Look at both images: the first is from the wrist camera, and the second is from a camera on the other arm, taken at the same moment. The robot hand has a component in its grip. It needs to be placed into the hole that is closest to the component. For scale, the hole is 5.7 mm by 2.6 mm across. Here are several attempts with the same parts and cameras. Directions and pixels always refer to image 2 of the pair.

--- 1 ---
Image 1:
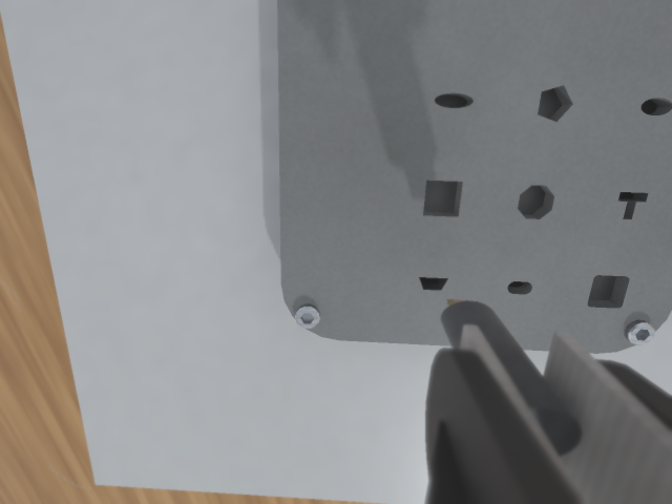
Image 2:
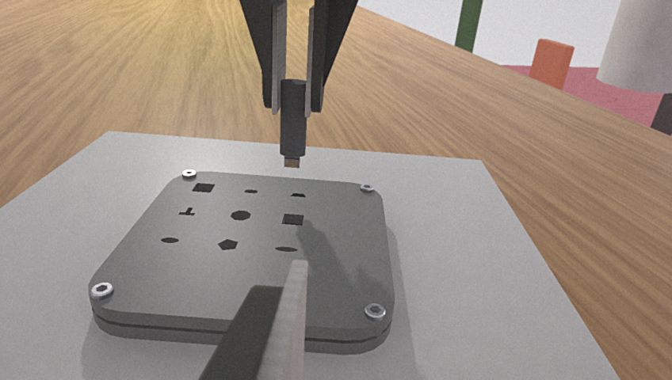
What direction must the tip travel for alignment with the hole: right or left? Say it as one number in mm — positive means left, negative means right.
-2.5
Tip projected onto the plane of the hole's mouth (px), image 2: [291, 195]
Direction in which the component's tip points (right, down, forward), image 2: [-0.07, 0.89, 0.46]

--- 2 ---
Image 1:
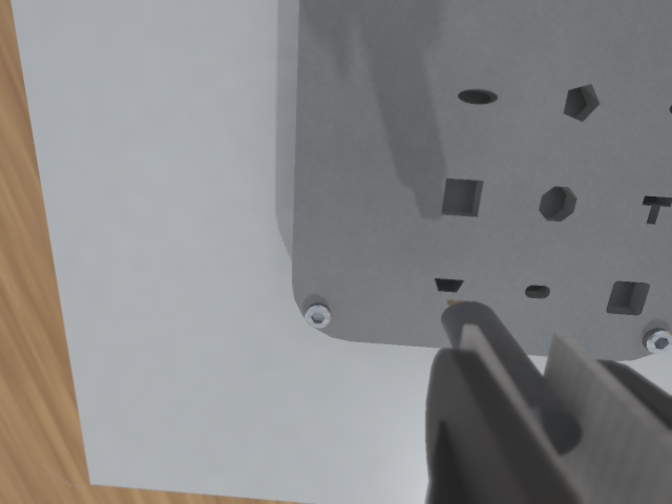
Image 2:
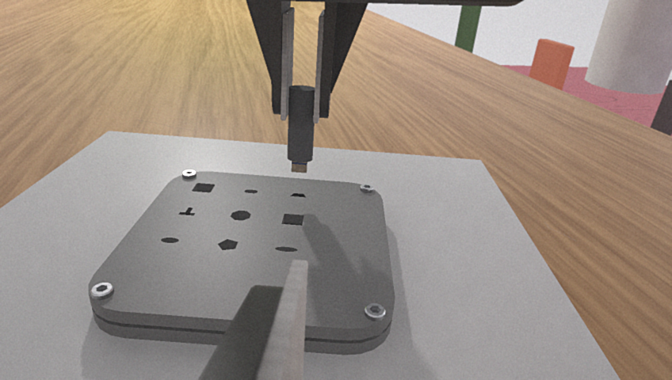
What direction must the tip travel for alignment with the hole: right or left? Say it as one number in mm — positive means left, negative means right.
0.0
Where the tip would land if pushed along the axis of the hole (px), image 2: [298, 195]
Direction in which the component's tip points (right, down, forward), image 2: [-0.07, 0.89, 0.46]

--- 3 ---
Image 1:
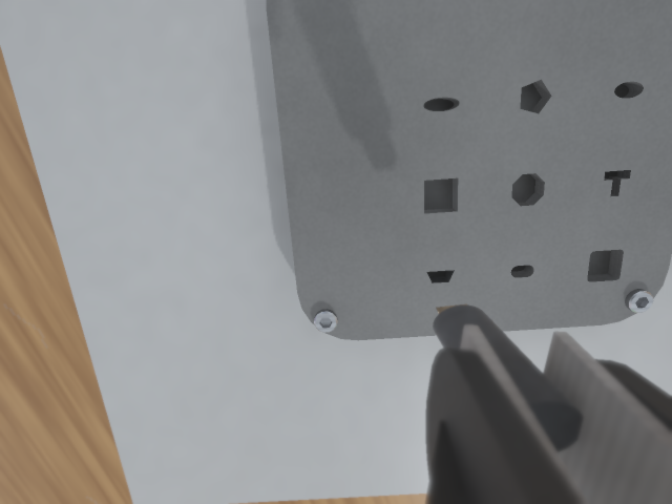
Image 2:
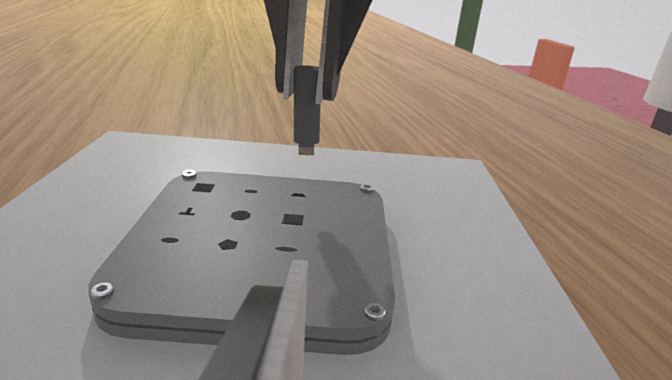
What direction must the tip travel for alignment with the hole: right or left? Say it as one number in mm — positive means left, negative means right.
2.1
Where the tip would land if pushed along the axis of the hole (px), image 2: [304, 195]
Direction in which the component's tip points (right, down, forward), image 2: [-0.04, 0.87, 0.49]

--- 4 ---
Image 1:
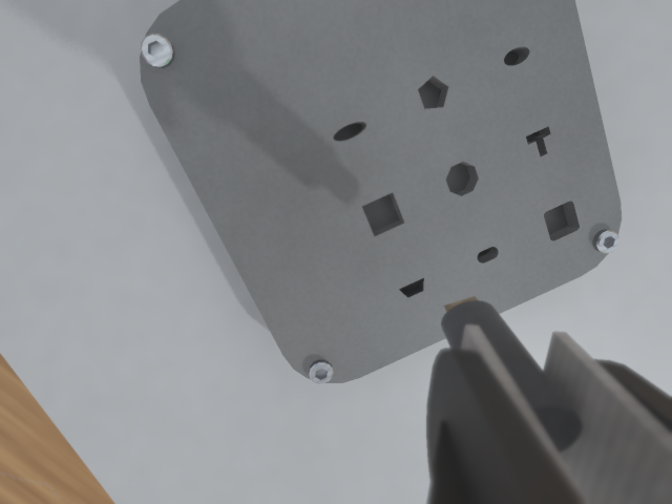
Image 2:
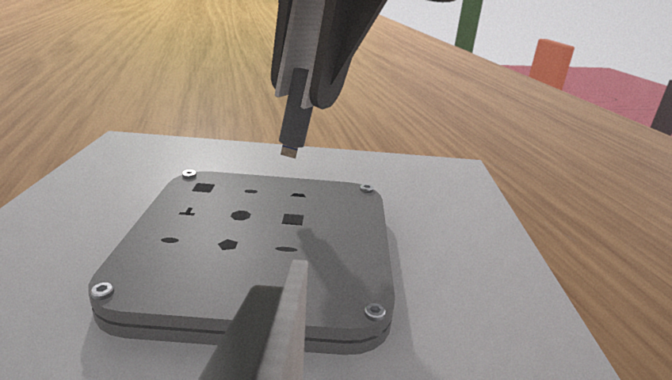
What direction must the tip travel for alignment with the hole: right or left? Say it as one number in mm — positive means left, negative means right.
-3.8
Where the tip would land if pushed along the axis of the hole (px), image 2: [287, 194]
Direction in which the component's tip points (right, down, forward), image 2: [-0.25, 0.86, 0.45]
